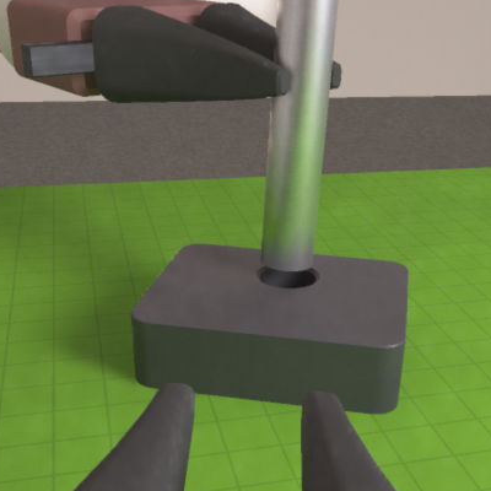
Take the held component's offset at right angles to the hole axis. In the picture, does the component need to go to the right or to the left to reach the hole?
It needs to go to the right.
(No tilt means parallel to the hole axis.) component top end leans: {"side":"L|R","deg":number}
{"side":"R","deg":2}
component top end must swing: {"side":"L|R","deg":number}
{"side":"L","deg":2}
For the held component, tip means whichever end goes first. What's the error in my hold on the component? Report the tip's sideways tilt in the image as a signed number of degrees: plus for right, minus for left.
-2°
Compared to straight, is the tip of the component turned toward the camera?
Yes
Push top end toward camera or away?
toward
